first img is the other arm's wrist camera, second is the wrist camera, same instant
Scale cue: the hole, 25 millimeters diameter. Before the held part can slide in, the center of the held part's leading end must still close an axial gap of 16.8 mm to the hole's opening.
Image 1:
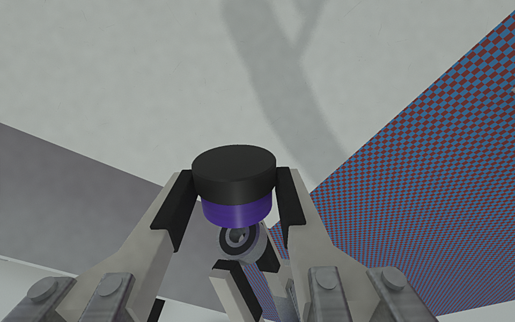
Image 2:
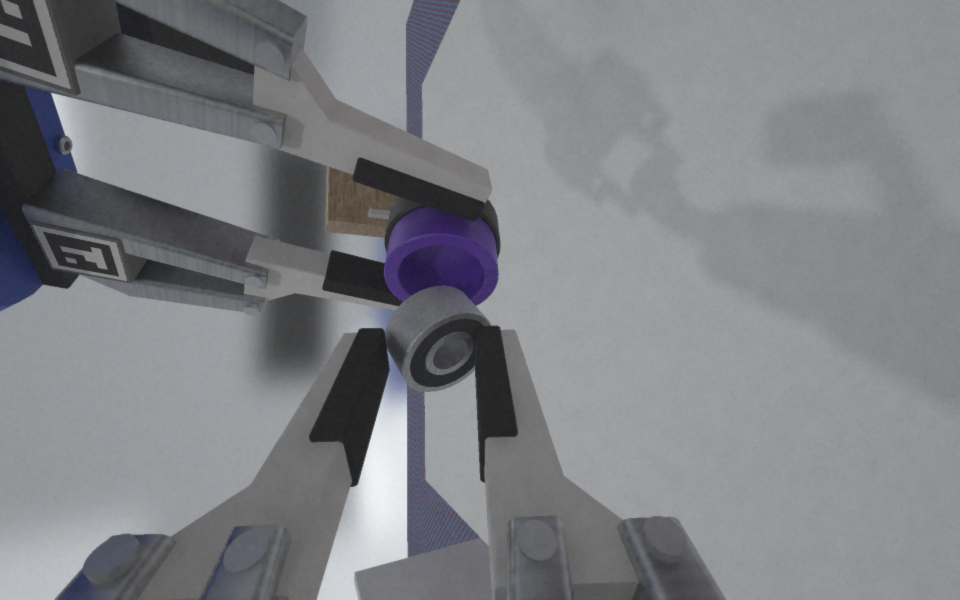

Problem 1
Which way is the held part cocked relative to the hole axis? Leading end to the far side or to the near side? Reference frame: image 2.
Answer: far side

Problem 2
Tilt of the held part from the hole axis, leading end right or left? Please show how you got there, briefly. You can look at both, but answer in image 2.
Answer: Leading end at [430, 326]
10 mm back along its center line: [447, 350]
If it were straight, that would be at [428, 359]
The difference has a component of 19.3 px right
At about 4.15 px/mm, that's 19.3 / 4.15 = 4.7 mm
Its back end leans asin(4.7 / 10) = 28° that way, so its leading end points left
Answer: left
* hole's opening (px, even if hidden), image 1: [237, 203]
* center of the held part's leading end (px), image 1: [237, 233]
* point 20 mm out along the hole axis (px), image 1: [240, 234]
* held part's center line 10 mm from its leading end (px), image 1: [245, 240]
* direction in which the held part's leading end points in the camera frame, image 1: [-0.37, -0.61, -0.70]
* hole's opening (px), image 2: [441, 278]
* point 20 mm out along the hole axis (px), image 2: [439, 335]
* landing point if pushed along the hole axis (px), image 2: [433, 279]
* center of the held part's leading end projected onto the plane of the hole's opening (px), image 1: [234, 206]

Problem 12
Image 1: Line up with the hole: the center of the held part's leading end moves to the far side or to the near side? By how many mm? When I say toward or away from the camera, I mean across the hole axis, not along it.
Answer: far side, 2.1 mm
